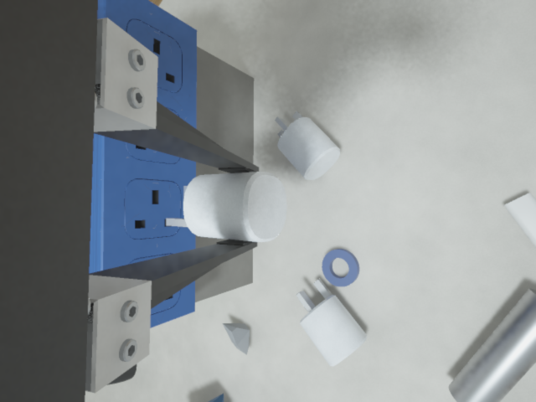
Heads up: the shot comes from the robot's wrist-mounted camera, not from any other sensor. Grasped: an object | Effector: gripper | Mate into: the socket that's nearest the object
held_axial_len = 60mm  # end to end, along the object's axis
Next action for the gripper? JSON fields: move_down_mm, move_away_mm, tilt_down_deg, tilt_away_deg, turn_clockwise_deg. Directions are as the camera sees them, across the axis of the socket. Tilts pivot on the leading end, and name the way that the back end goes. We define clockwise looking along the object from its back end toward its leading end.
{"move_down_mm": 2.4, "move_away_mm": 0.1, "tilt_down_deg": 0, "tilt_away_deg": 0, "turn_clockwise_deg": -1}
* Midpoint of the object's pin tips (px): [185, 205]
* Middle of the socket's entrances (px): [155, 208]
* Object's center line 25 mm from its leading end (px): [216, 205]
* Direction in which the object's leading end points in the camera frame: [-0.83, -0.01, 0.56]
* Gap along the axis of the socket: 0.028 m
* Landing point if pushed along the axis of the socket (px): [155, 205]
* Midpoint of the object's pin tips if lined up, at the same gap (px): [185, 209]
